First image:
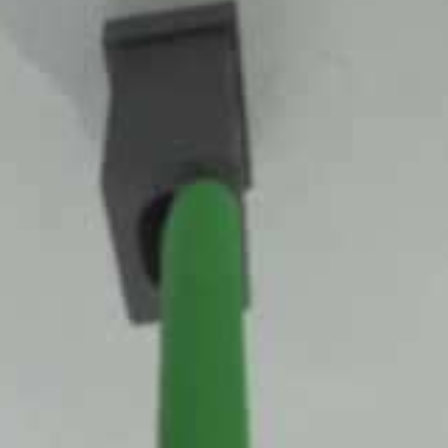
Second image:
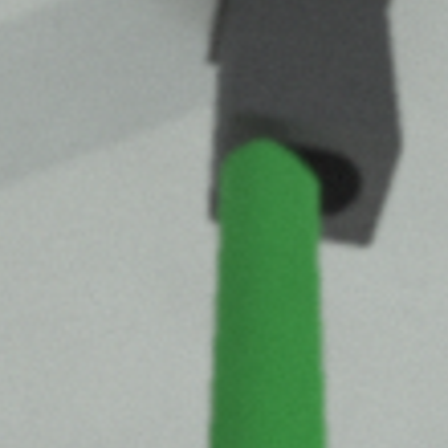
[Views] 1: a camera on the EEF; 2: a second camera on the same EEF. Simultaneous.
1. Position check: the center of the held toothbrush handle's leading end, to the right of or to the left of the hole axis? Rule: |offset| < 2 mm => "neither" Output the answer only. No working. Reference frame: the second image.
left
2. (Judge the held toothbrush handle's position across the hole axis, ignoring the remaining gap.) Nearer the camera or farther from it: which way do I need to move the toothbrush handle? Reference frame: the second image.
Farther from it.
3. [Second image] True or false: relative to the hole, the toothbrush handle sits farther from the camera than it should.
False
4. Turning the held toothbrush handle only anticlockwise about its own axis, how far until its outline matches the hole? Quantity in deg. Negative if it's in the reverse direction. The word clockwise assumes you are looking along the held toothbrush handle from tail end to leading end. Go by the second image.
25.9
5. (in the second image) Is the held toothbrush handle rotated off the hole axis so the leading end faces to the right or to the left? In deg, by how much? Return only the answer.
0.4° left
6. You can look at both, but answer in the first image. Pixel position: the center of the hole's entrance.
(178, 246)
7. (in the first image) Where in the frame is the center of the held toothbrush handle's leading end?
(200, 212)
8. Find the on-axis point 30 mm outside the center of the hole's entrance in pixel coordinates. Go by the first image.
(176, 378)
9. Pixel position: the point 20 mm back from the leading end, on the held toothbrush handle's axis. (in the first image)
(201, 298)
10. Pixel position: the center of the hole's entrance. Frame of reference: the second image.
(303, 181)
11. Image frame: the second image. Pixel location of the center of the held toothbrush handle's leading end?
(269, 162)
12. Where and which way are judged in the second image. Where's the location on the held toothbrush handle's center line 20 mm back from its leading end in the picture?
(268, 272)
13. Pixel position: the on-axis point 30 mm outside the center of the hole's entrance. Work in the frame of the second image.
(306, 353)
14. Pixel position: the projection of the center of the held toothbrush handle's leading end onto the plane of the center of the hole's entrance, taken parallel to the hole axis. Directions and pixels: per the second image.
(269, 151)
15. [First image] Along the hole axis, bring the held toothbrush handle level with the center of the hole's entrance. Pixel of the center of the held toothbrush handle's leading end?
(200, 204)
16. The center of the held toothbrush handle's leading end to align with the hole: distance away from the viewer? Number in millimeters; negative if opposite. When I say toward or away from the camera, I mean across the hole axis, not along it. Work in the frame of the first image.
5.6
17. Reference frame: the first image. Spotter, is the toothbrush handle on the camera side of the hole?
Yes
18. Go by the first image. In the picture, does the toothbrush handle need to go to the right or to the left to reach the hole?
It needs to go to the left.
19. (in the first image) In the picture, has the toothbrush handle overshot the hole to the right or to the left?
It has overshot to the right.
